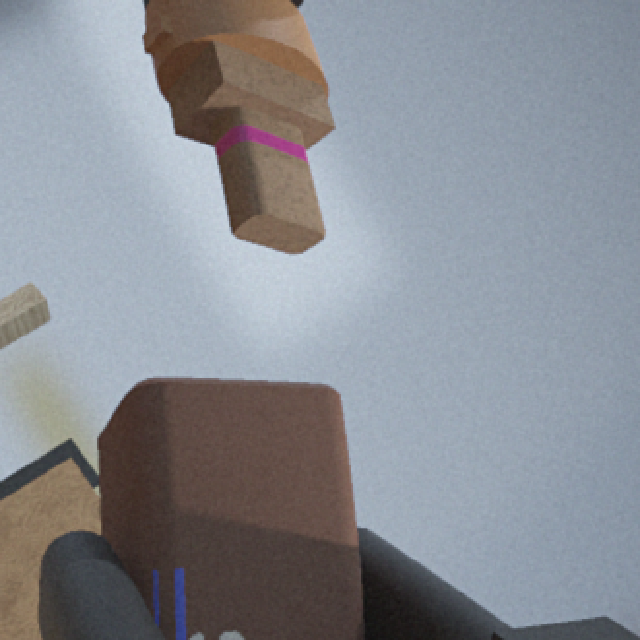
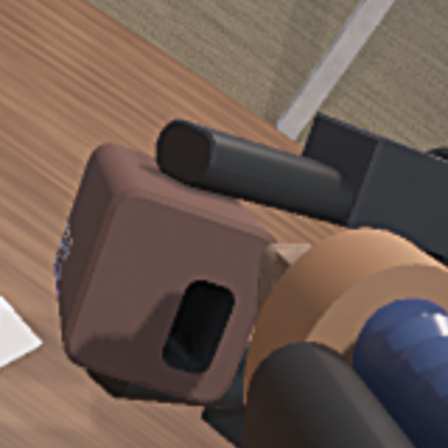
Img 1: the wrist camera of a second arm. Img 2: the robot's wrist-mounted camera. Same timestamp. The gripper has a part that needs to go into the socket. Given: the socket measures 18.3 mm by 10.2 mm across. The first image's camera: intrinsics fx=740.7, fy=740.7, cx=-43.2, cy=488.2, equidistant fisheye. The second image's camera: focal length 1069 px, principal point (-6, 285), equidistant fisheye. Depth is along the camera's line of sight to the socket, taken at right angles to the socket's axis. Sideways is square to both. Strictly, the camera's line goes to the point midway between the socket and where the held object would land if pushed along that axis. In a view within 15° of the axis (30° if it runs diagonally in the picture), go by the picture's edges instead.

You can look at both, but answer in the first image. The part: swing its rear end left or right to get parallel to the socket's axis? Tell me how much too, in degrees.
left, 1°
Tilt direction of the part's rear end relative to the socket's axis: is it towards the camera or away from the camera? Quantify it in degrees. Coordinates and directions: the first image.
towards, 1°
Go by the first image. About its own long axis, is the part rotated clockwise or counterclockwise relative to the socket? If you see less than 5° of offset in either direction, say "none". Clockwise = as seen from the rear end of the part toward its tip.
counterclockwise
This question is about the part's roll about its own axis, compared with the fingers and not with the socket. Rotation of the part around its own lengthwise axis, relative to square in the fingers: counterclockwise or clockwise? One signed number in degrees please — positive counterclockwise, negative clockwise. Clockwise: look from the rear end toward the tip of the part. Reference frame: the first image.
0
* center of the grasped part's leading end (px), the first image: (279, 235)
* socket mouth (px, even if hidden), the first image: (206, 399)
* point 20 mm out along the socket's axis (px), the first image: (193, 288)
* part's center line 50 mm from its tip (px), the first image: (231, 37)
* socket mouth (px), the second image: (198, 327)
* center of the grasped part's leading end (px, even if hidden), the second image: (285, 296)
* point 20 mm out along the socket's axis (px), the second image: (216, 363)
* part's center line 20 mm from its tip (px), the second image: (319, 336)
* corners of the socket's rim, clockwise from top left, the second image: (190, 275), (240, 291), (206, 378), (157, 363)
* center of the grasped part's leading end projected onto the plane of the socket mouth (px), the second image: (247, 251)
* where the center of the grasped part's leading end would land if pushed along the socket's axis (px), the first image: (307, 394)
